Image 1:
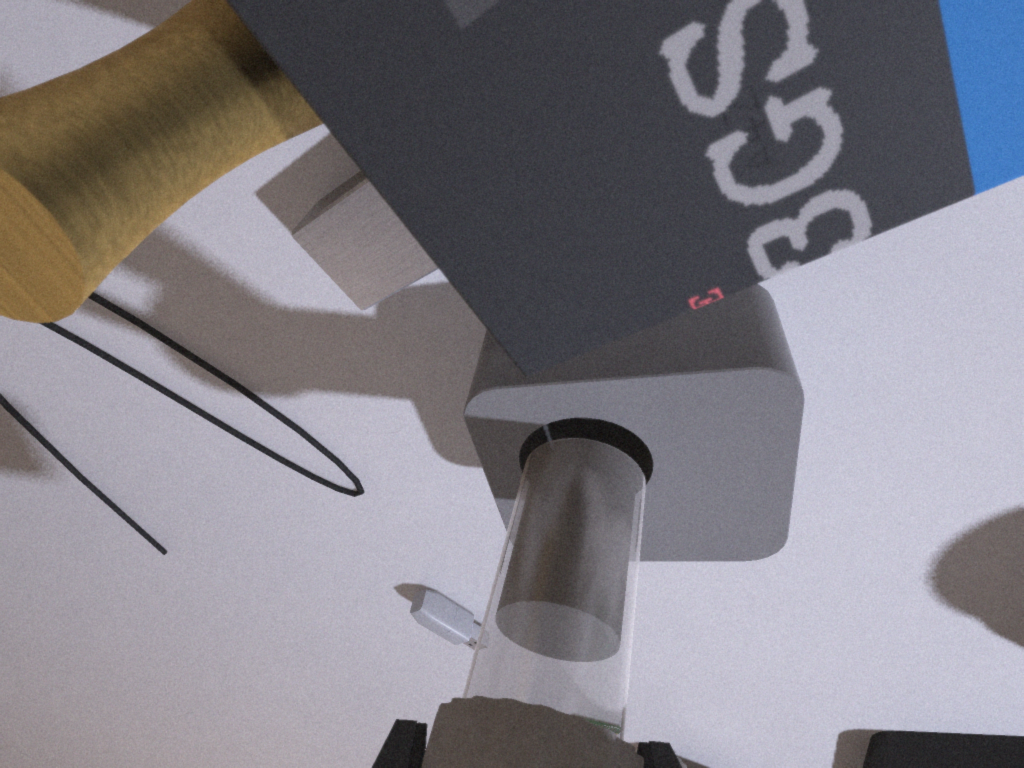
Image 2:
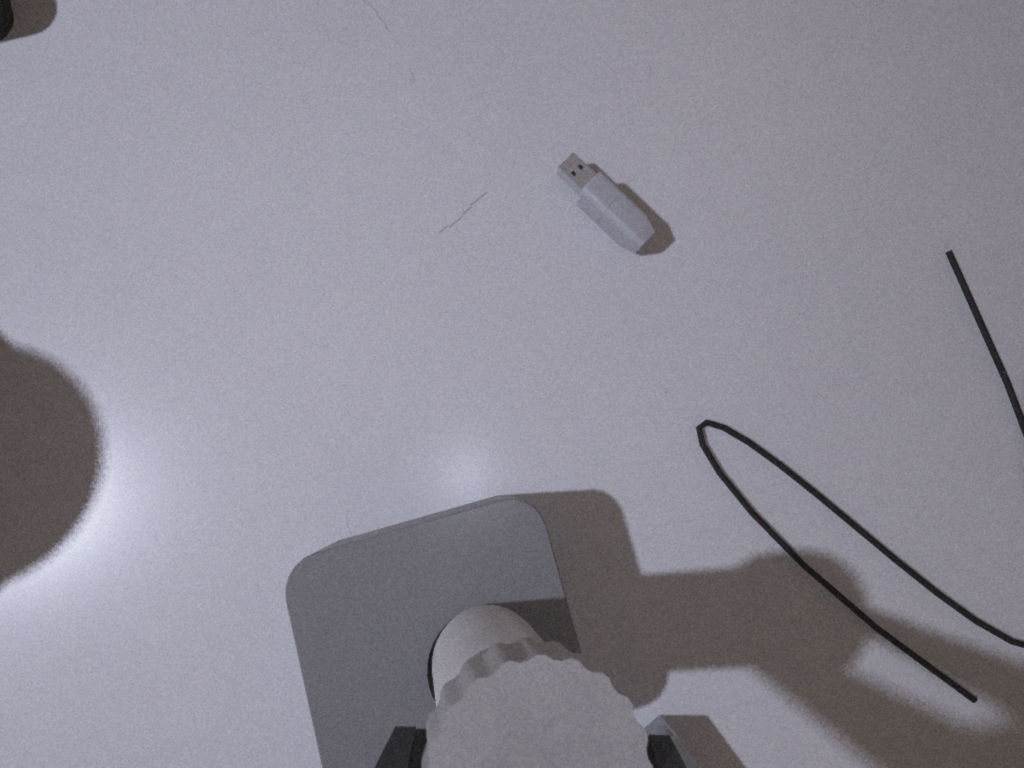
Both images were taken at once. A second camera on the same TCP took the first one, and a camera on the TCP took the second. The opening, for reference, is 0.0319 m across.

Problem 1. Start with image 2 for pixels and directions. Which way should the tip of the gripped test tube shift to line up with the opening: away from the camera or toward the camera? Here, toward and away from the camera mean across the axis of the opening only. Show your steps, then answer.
Image 2: tip at [486, 661], opening at [486, 668]
Image 1: tip at [584, 475], opening at [585, 464]
Let g be the gap along the axis, d the offset away from image 2's camera, and s the offset to the right in image 2
s ≈ 0.0 mm
In image 2 it looks -1.7 mm out along the axis: 0.29 g + 0.96 d = -1.7
In image 1 it looks 2.5 mm out along the axis: 0.76 g - 0.65 d + 0.02 s = 2.5
Solving: g = 1.4 mm, d = -2.2 mm
Final answer: away
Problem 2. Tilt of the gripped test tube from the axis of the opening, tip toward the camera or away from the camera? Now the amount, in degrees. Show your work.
If it were straight, the gripped test tube would be seen about 16° from end-on
It's seen about 15° from end-on
Its rear end leans 16 - 15 = 1° toward the camera, so its tip points away from the camera
Final answer: away, 1°
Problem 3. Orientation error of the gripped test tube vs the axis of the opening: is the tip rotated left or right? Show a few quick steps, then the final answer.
Tip at [486, 661]
50 mm back along its center line: [518, 731]
If it were straight, that would be at [495, 744]
The difference has a component of 24.8 px right
At about 5.43 px/mm, that's 24.8 / 5.43 = 4.6 mm
Its rear end leans asin(4.6 / 50) = 5° that way, so its tip points left
Final answer: left
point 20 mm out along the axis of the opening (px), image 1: [580, 536]
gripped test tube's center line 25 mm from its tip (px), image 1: [567, 569]
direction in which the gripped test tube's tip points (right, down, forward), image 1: [0.23, -0.68, 0.70]
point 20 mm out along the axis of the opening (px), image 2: [489, 695]
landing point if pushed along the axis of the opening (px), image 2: [486, 659]
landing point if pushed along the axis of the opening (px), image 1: [584, 471]
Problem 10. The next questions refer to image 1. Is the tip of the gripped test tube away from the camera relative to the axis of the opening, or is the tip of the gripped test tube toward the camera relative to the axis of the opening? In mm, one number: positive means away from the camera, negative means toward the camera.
2.2
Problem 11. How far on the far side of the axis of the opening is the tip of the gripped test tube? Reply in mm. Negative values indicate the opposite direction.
2.2
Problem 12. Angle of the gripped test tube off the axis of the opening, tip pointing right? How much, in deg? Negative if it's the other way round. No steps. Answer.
5
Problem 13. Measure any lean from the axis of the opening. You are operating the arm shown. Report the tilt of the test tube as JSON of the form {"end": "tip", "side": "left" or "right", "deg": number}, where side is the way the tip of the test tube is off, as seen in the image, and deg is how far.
{"end": "tip", "side": "right", "deg": 5}
